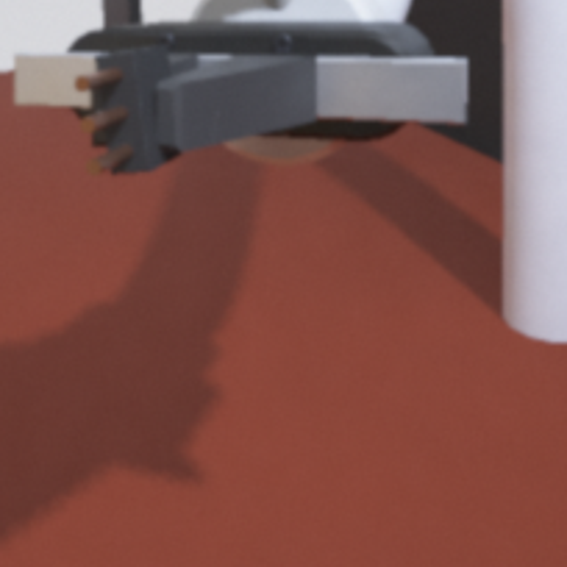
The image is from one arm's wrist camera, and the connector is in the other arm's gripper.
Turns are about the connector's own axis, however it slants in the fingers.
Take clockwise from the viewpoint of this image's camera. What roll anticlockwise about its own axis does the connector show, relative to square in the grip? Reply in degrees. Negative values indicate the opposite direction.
7

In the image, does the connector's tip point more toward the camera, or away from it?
Toward
